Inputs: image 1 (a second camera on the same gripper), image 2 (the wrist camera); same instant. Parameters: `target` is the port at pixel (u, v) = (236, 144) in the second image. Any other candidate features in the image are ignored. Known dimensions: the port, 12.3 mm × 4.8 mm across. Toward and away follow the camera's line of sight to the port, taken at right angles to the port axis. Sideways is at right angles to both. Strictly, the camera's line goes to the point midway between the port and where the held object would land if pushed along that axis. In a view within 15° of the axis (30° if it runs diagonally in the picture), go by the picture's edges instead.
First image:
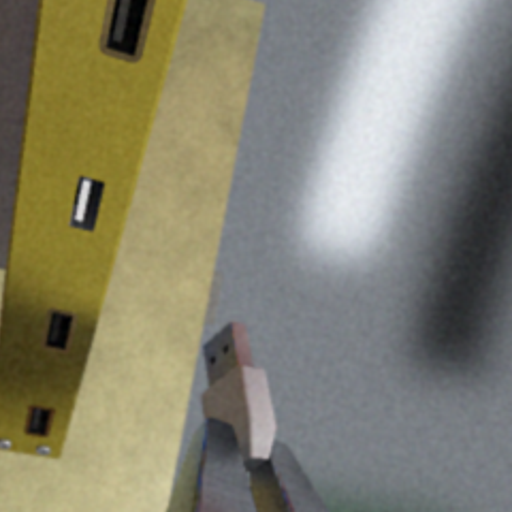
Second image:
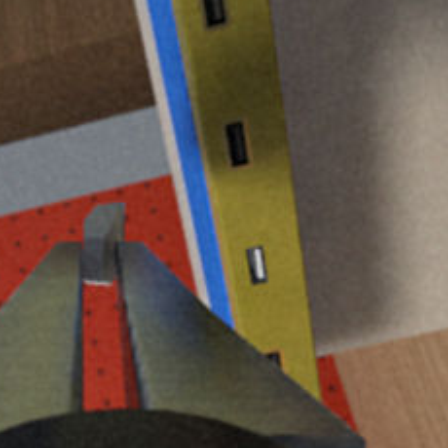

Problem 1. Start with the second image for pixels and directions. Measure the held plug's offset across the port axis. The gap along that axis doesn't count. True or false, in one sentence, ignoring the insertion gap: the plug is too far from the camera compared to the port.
True, it is too far from the camera.

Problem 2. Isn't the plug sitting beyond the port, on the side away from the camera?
Yes
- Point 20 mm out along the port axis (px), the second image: [257, 167]
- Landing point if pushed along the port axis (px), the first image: [223, 326]
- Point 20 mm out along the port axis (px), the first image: [43, 400]
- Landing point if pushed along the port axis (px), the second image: [116, 219]
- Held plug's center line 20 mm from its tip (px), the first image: [237, 415]

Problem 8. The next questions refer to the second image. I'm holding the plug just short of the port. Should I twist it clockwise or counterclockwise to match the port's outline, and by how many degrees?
Counterclockwise, 14 degrees.
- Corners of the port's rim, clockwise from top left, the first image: [52, 311], [73, 315], [65, 350], [45, 346]

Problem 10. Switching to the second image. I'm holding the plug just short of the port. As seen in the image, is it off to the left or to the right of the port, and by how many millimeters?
To the left, 38 mm

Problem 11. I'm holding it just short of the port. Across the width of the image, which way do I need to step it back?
To the right.
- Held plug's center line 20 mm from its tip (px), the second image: [102, 244]
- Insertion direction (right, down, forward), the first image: [-0.01, -0.70, 0.72]
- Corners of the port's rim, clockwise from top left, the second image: [224, 125], [242, 120], [249, 163], [231, 168]

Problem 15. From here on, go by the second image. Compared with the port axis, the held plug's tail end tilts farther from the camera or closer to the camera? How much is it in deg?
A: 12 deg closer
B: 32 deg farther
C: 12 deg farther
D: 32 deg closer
A

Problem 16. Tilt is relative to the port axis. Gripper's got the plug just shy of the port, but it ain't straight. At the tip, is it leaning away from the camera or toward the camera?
Away
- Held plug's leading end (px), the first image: [223, 335]

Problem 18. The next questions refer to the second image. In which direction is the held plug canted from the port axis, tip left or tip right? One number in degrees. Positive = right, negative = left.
8

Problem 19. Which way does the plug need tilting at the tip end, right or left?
Left
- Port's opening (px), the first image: [59, 331]
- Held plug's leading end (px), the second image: [116, 223]
